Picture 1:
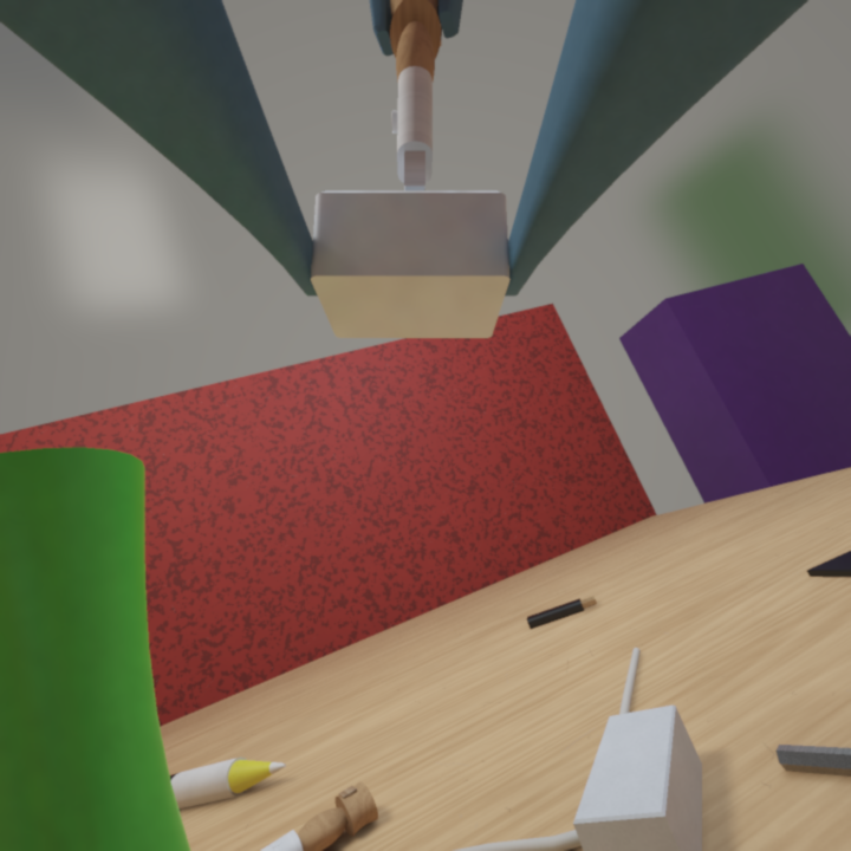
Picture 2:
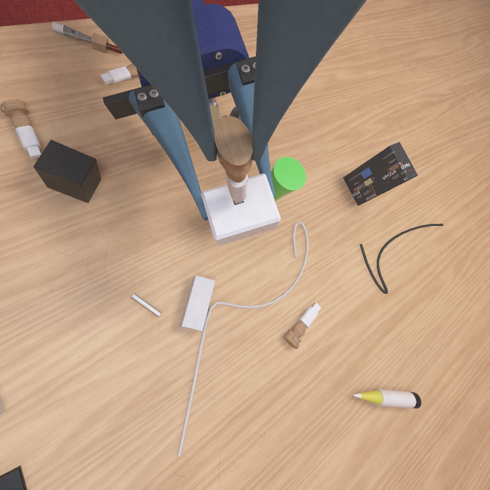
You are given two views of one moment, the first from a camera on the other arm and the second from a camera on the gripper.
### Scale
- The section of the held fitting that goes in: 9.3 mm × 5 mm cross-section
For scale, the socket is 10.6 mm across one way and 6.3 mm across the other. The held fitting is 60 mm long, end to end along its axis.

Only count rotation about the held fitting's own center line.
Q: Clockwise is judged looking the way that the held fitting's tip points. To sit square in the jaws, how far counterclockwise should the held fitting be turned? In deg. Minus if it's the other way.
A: -18

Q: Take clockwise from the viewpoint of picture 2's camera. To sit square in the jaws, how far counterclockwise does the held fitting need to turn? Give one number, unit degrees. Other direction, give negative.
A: -18

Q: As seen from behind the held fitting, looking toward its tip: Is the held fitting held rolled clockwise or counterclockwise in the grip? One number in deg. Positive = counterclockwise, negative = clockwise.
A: +18
